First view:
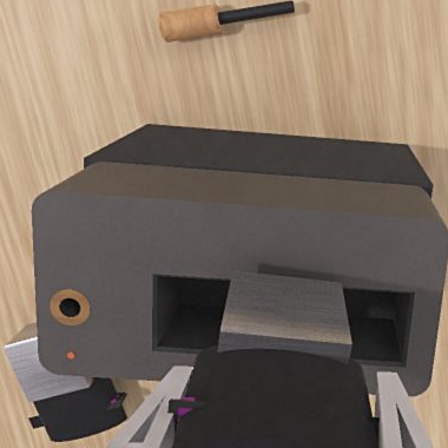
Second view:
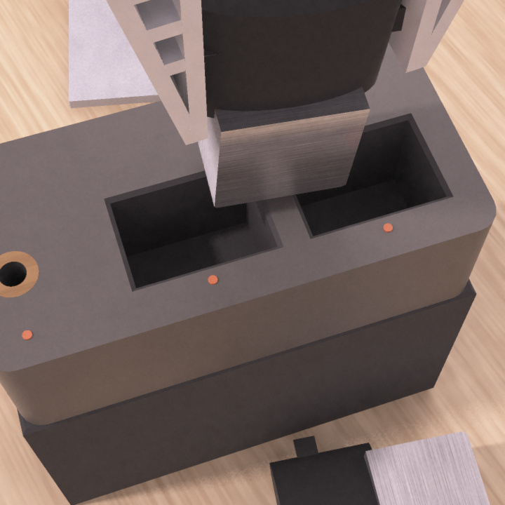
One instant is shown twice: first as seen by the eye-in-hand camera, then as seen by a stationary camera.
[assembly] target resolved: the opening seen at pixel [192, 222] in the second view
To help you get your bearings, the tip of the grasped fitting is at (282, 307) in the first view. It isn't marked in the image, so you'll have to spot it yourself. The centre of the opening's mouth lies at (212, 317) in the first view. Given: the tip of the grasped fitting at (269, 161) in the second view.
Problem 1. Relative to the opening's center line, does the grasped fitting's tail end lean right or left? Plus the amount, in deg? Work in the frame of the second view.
Right, 5°
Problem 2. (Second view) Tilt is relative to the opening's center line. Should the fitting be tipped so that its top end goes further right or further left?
left
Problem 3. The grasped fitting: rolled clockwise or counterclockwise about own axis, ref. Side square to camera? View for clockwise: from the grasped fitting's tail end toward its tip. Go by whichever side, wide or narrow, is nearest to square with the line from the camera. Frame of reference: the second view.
Counterclockwise
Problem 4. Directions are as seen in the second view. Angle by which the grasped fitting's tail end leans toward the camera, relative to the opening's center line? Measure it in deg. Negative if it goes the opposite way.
1
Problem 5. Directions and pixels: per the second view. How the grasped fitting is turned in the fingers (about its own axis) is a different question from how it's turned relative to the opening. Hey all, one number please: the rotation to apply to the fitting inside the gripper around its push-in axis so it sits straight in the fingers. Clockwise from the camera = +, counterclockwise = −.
-8°
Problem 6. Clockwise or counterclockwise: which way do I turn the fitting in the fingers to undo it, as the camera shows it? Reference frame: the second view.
counterclockwise
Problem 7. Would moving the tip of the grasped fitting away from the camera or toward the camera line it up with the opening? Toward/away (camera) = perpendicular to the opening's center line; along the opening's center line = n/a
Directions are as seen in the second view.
Toward
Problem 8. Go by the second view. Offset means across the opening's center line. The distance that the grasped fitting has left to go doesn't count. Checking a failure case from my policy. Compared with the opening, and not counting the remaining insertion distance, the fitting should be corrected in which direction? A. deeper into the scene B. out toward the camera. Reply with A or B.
B
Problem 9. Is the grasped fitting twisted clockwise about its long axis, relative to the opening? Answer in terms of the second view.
Yes
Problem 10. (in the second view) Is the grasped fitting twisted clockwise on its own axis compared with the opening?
Yes
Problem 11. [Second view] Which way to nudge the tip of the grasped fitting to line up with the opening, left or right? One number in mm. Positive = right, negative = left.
-17.1
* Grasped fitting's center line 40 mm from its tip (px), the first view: (280, 409)
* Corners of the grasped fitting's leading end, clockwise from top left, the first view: (235, 270), (338, 282), (327, 341), (227, 331)
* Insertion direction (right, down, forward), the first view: [-0.02, -0.24, 0.97]
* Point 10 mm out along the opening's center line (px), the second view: (189, 198)
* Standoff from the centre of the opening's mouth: 4.5 mm
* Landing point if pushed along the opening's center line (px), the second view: (268, 172)
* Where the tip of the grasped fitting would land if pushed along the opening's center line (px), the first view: (284, 299)
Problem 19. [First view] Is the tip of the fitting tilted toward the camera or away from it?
toward
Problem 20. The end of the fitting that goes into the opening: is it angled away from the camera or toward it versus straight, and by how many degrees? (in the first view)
Toward the camera, 2°
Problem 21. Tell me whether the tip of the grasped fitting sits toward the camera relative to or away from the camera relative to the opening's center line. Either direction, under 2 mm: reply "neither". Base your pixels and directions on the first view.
Toward
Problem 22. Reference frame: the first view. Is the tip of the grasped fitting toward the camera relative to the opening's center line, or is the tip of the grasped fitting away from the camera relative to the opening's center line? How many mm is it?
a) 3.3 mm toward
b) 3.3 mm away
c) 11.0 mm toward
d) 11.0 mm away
c
